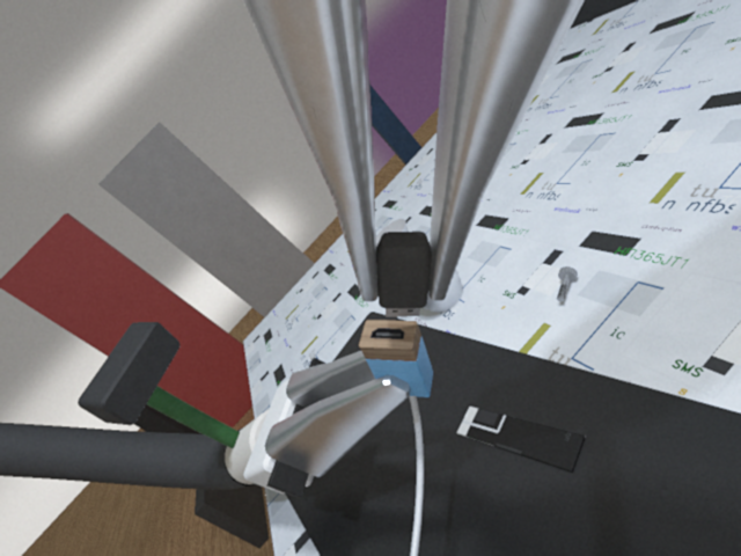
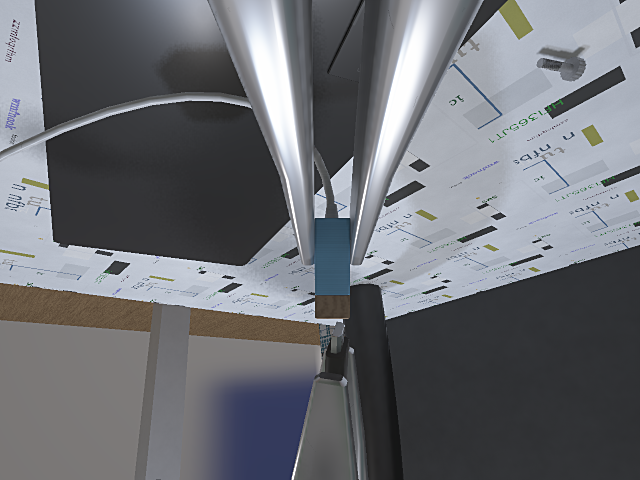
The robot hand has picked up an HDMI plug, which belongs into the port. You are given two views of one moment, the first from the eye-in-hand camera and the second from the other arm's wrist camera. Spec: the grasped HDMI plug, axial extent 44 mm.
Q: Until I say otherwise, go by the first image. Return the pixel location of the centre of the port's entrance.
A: (387, 333)

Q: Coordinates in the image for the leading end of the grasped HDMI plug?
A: (402, 312)

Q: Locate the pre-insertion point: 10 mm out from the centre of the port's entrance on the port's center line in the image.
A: (382, 319)

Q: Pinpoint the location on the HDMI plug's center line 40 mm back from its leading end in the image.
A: (403, 246)

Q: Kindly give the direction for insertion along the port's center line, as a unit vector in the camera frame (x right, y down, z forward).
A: [0.27, 0.67, 0.69]

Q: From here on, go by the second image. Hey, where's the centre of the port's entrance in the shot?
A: (331, 311)

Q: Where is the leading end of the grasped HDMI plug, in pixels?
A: (338, 329)

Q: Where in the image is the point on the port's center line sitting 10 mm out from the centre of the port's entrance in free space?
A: (331, 333)

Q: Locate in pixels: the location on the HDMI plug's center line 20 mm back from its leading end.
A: (336, 365)

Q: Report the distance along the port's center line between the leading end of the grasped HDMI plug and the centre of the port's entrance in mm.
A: 10.4 mm

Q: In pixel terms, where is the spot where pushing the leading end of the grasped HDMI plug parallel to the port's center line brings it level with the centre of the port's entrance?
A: (338, 307)

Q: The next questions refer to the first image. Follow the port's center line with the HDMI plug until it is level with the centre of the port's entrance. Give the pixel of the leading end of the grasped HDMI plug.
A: (407, 327)

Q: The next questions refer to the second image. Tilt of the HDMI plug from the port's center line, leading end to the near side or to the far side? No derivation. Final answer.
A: near side

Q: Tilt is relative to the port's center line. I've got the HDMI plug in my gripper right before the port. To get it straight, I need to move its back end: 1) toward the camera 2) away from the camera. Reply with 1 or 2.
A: 1

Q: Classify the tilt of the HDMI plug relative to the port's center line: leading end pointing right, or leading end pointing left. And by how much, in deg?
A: right, 2°

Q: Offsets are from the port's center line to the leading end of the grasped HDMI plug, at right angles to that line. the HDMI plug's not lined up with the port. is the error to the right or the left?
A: to the right

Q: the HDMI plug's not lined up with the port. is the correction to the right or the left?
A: to the left

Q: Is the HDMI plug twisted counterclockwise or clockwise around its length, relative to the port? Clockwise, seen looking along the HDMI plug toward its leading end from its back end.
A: counterclockwise

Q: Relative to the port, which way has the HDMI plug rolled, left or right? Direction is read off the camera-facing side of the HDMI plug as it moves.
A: left

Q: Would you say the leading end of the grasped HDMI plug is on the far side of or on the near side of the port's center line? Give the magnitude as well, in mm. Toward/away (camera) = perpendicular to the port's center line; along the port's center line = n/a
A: far side, 8.5 mm

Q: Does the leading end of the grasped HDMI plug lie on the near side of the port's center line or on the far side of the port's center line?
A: far side

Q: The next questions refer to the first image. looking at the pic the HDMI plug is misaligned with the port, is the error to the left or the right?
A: to the right

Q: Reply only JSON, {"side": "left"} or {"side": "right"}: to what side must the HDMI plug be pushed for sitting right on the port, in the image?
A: {"side": "left"}
